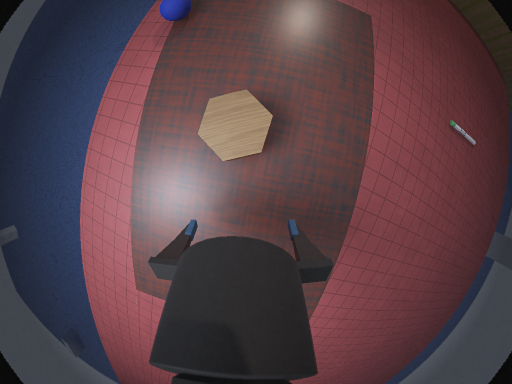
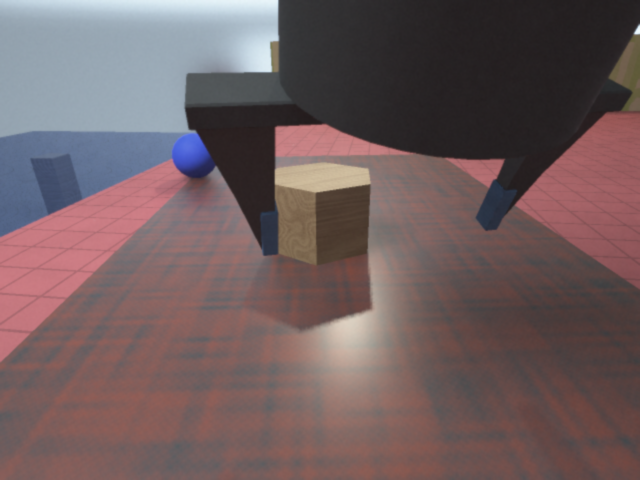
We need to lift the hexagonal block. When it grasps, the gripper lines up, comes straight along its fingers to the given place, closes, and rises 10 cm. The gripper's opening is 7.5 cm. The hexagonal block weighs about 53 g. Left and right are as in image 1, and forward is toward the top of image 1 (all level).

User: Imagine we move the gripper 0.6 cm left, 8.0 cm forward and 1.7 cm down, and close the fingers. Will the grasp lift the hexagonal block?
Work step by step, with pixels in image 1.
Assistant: Open fingertips: [193, 128] and [279, 126]
Their height above the table: 1.9 cm
Way in: clear.
The fingers overlap it by 2.1 cm from their tips.
Width at the pads: 5.6 cm
Once gripped, the pads press on it about 10° from head-on.
Weight: about 53 g
Center of mass: [236, 128]
The pads can hold that.
Answer: Yes.

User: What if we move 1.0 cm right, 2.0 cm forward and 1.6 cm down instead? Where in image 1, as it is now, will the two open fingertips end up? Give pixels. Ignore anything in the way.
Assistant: [211, 196] and [296, 195]

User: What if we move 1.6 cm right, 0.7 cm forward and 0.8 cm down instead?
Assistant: [217, 212] and [304, 211]

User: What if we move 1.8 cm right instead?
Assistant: [218, 223] and [309, 222]

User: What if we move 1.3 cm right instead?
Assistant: [212, 223] and [303, 222]

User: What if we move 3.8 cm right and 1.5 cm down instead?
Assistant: [243, 218] and [324, 216]
